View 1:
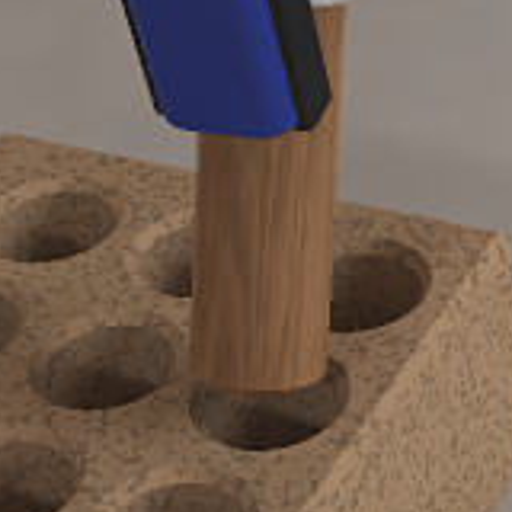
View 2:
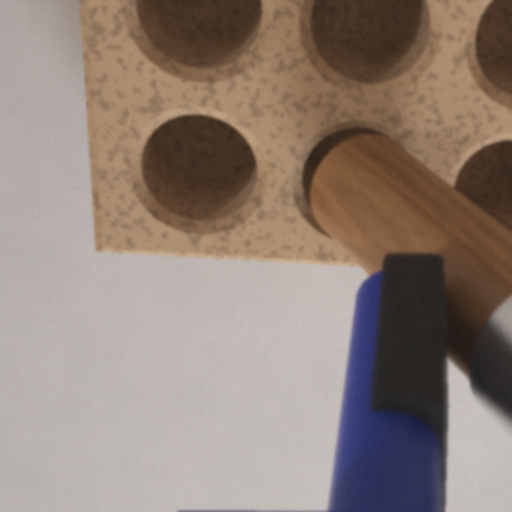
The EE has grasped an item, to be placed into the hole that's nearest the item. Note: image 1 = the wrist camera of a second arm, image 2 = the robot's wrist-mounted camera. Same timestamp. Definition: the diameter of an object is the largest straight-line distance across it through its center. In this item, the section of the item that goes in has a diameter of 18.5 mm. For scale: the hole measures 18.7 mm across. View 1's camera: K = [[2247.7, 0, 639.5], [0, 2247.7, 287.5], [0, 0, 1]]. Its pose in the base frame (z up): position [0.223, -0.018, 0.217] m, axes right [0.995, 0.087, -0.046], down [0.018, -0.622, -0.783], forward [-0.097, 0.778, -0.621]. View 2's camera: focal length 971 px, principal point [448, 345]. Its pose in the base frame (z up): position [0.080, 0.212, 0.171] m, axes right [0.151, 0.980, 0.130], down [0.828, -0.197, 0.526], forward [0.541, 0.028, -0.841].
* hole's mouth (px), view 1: [270, 396]
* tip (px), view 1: [257, 379]
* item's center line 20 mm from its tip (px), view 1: [264, 239]
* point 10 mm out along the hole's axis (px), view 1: [258, 340]
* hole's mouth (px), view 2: [358, 184]
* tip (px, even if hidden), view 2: [357, 183]
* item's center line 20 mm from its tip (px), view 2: [414, 235]
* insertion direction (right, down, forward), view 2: [-0.13, -0.53, 0.84]
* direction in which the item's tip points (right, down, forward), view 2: [-0.49, -0.50, 0.71]
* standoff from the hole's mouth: 0.29 cm
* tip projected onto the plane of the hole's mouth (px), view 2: [356, 177]
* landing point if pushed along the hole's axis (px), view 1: [260, 395]
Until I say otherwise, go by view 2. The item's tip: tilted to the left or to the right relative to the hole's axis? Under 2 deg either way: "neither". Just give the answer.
left
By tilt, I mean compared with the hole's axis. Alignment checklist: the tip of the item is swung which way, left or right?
left
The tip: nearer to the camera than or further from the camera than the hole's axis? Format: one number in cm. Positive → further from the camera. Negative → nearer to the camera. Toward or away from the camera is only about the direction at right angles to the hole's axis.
-0.13
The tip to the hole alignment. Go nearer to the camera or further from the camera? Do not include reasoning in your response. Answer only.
further
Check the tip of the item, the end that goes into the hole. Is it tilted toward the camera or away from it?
Toward the camera
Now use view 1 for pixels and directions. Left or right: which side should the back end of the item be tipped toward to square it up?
Left
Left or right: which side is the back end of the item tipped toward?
Right
